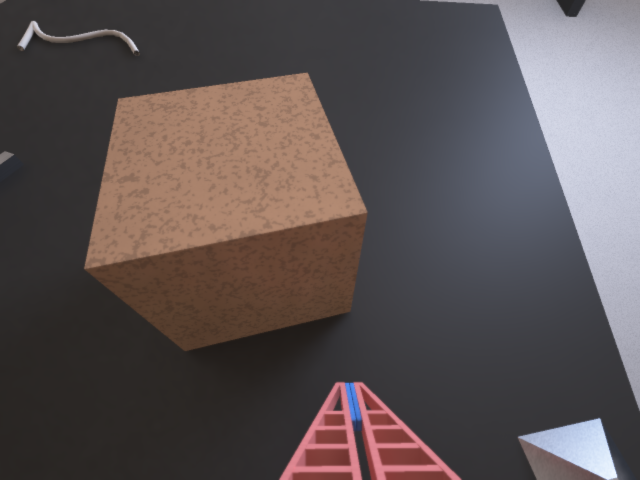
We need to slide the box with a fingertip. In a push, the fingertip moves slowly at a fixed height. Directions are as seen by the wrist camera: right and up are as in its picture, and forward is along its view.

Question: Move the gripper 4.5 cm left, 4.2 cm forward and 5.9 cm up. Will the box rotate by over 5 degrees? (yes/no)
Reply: no

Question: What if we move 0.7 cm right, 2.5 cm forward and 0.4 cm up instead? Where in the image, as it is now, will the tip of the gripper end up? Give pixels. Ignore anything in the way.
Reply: (358, 355)

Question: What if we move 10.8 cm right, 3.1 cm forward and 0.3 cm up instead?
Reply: (554, 354)
